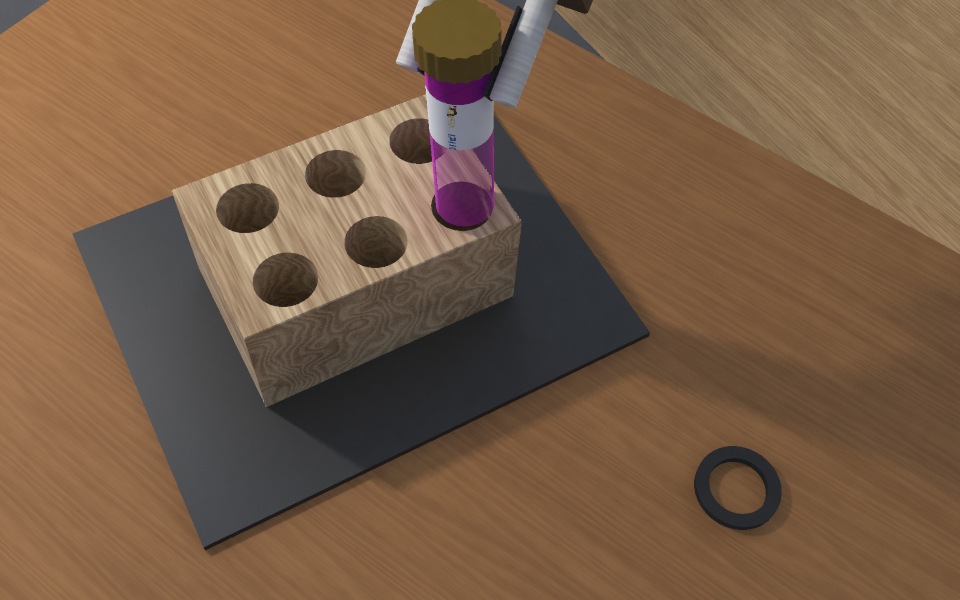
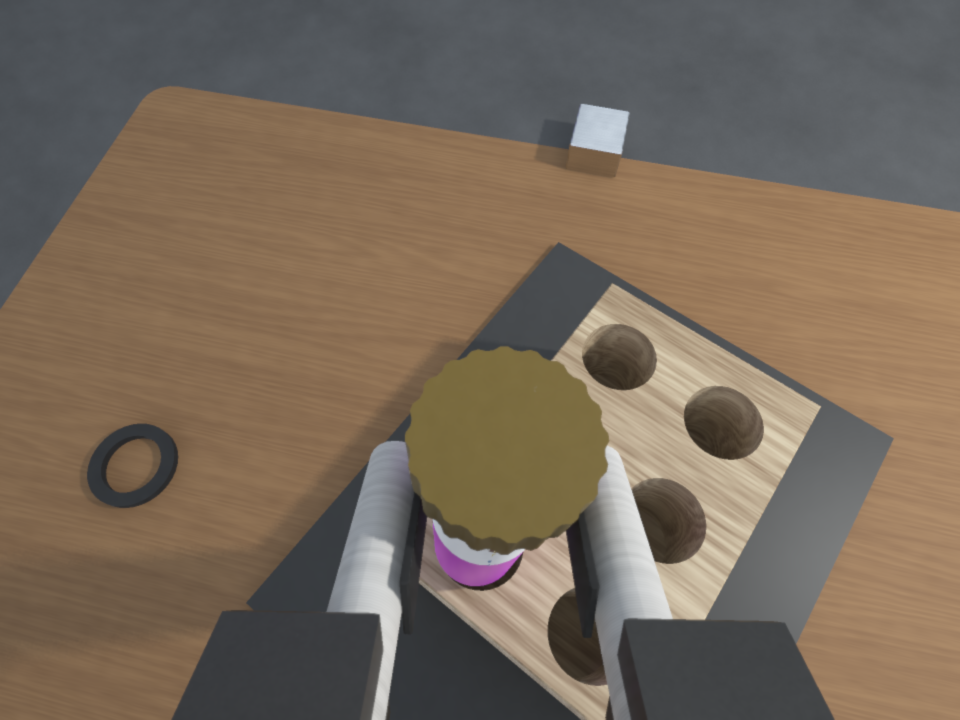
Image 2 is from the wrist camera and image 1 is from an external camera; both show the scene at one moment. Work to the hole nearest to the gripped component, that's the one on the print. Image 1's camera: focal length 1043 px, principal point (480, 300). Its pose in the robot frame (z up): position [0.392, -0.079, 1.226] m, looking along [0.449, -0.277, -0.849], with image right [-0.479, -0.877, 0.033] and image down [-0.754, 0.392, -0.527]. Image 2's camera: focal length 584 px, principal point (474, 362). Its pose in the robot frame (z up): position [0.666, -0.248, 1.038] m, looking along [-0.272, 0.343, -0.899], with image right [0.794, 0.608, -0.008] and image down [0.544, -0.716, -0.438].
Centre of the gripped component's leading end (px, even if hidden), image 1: (465, 204)
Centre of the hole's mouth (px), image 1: (461, 205)
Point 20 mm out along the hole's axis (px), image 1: (462, 179)
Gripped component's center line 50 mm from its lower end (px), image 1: (461, 131)
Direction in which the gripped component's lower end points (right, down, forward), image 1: [0.02, 0.54, 0.84]
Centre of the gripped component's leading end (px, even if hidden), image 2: (475, 542)
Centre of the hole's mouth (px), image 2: (480, 544)
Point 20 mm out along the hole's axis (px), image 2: (480, 534)
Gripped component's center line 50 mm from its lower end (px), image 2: (485, 510)
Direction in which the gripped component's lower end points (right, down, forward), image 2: [-0.05, 0.44, 0.90]
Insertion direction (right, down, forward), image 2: [0.01, 0.44, 0.90]
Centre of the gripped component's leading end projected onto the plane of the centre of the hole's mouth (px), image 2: (475, 543)
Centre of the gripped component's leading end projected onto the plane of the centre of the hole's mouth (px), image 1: (465, 207)

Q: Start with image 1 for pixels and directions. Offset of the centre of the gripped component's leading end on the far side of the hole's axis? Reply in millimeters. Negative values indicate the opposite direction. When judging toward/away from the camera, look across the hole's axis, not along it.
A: -1

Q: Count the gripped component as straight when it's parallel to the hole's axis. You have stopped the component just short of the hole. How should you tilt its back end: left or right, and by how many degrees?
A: Right, 3°

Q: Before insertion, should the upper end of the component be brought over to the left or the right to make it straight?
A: right

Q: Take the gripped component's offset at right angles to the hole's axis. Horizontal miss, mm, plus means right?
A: 1 mm

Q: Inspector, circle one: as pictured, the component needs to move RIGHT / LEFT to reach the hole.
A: Left

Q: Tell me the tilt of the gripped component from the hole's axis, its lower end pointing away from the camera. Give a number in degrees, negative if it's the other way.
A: -1
